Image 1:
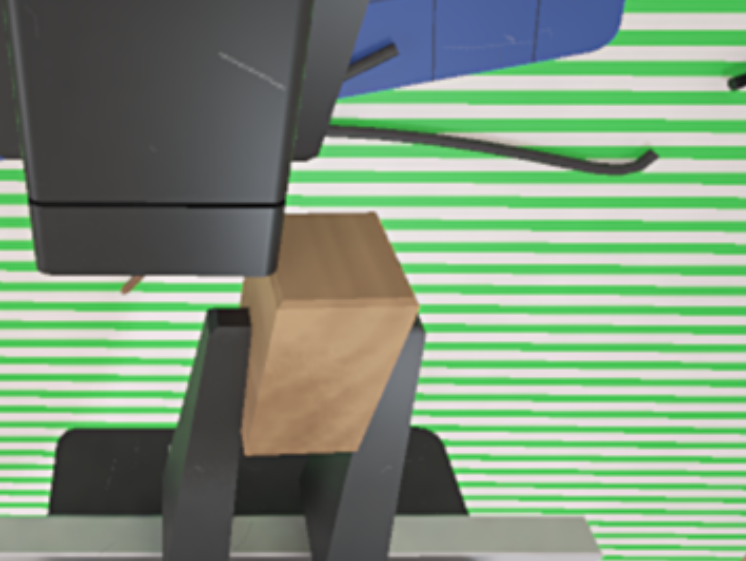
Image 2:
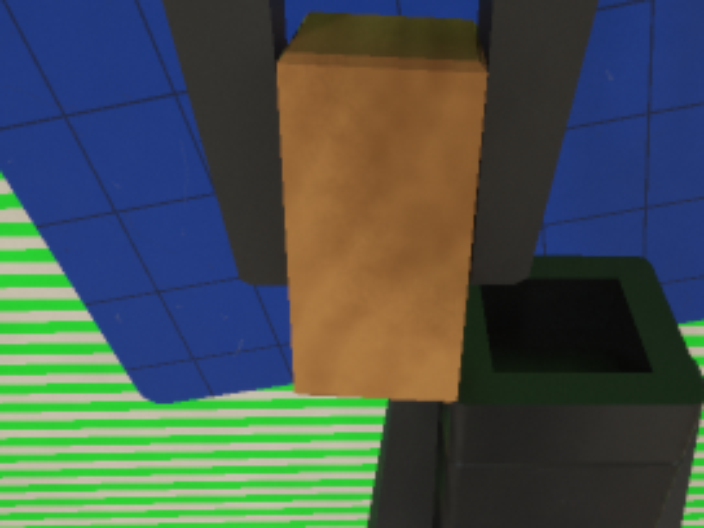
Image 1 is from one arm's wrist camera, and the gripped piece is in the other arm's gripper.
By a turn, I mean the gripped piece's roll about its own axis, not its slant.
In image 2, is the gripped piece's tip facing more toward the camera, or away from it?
Away
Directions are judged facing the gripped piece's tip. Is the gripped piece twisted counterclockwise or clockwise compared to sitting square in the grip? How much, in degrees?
3.3° counterclockwise
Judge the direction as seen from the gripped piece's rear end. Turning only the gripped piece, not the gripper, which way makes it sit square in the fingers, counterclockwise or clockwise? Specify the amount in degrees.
3.3° counterclockwise
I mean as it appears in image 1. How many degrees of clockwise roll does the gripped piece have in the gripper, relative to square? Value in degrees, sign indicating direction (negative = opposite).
-3.3
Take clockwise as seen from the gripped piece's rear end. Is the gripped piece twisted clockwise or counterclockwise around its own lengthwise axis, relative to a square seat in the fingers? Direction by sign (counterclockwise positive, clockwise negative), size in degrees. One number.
-3.3
